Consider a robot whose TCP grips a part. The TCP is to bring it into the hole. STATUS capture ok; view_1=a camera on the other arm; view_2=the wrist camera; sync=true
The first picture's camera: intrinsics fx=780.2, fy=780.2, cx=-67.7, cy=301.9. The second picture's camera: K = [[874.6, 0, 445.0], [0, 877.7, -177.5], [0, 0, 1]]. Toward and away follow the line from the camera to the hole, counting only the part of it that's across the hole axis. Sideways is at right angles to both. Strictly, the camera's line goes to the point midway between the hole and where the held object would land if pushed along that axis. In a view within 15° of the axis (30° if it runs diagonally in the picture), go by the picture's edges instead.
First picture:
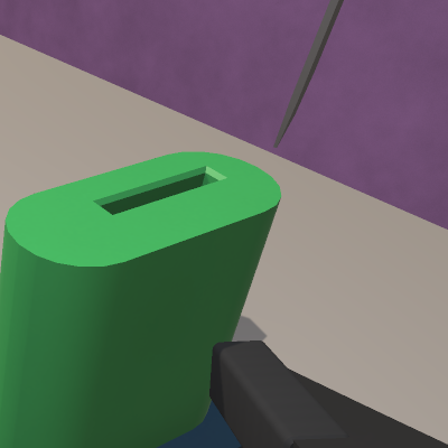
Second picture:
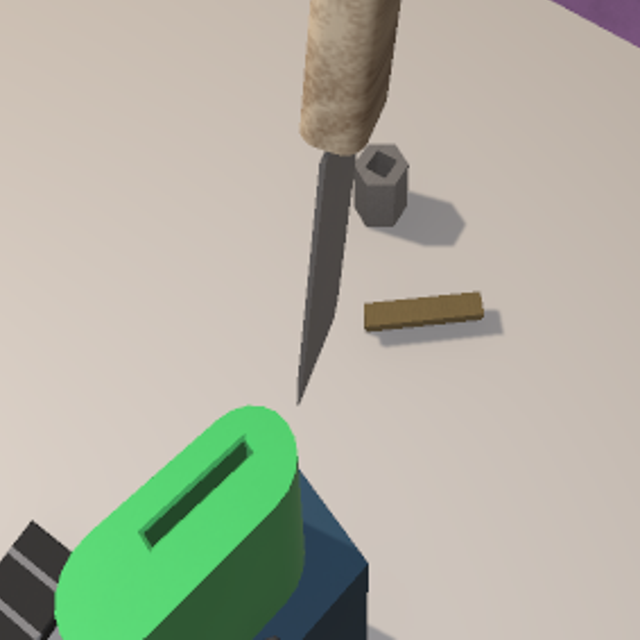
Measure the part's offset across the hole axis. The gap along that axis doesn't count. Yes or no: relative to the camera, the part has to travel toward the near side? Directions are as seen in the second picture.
Yes
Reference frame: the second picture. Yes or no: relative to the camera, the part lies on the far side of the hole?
Yes
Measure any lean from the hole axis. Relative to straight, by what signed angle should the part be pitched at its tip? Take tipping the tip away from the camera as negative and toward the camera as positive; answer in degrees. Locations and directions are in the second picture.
-3°
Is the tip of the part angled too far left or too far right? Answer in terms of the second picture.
Too far left
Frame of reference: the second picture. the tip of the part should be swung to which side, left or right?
right
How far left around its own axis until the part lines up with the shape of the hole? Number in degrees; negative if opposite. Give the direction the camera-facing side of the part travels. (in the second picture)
30
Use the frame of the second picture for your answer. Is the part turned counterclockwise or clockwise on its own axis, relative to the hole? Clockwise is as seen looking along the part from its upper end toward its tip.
Counterclockwise
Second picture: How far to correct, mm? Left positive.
25.3 mm
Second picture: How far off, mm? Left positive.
-25.3 mm
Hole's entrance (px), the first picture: (162, 189)
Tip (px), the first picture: (284, 130)
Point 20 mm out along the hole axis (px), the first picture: (191, 62)
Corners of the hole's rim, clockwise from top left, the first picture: (99, 202), (206, 168), (221, 177), (113, 211)
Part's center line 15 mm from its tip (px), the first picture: (320, 42)
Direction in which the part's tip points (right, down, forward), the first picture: [-0.12, 0.81, 0.57]
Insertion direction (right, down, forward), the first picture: [-0.02, 0.79, 0.62]
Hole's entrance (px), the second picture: (200, 489)
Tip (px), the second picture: (316, 359)
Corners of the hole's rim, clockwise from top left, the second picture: (143, 531), (244, 438), (253, 450), (151, 546)
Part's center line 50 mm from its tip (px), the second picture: (334, 198)
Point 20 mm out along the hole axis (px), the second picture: (189, 438)
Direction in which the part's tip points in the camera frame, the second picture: [-0.14, 0.88, 0.45]
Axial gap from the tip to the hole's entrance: 1.9 mm
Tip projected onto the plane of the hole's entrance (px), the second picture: (316, 364)
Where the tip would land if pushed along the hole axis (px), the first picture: (281, 140)
